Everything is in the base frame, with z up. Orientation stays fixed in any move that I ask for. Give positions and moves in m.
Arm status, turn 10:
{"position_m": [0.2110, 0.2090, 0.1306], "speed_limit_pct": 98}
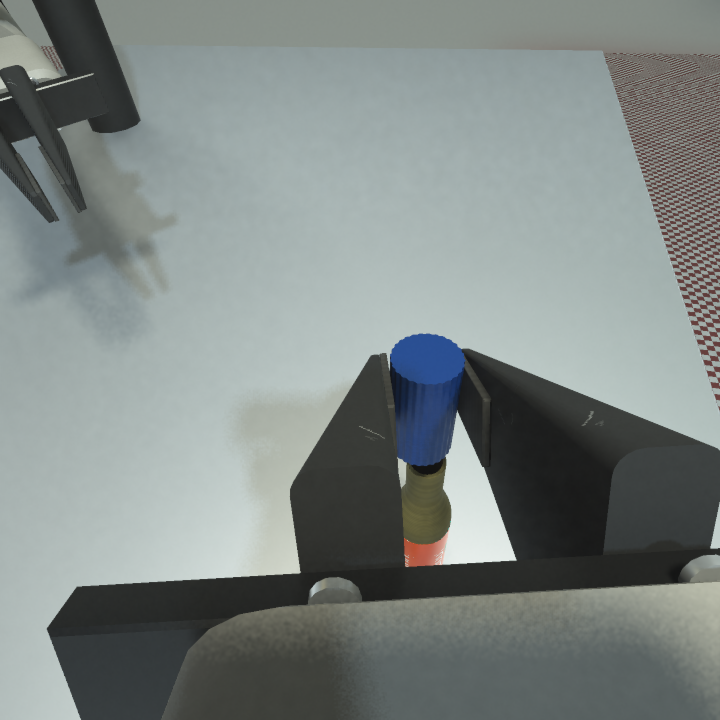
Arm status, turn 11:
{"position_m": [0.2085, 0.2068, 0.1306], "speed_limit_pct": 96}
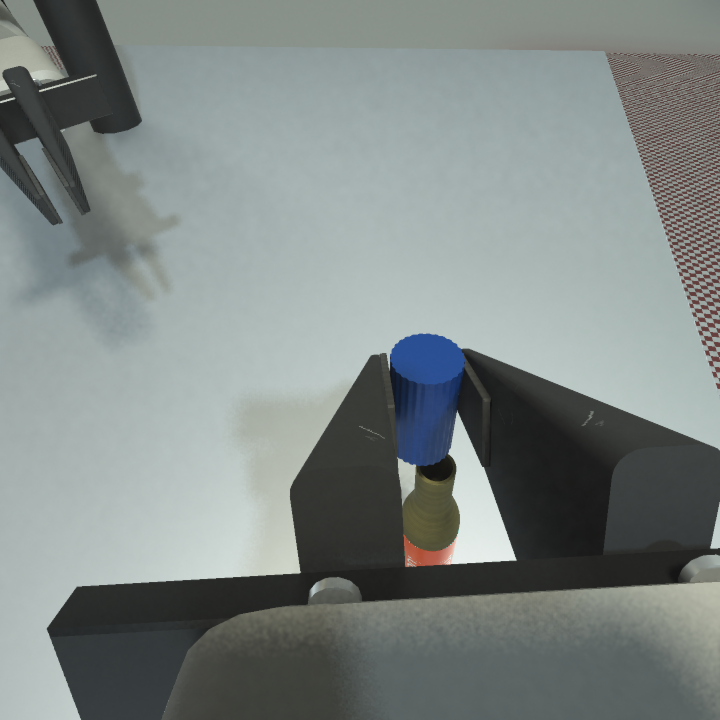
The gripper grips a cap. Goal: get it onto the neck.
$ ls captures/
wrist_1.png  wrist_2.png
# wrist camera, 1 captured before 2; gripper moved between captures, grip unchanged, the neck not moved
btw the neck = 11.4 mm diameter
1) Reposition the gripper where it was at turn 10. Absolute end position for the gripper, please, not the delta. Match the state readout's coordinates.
[0.2110, 0.2090, 0.1306]
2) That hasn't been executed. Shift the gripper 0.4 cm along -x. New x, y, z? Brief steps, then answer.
Now at [0.2085, 0.2068, 0.1306]
Move by [-0.0040, 0.0000, 0.0000]
x: 0.2085 - 0.0040 = 0.2045
y: 0.2068 + 0.0000 = 0.2068
z: 0.1306 + 0.0000 = 0.1306
=> [0.2045, 0.2068, 0.1306]
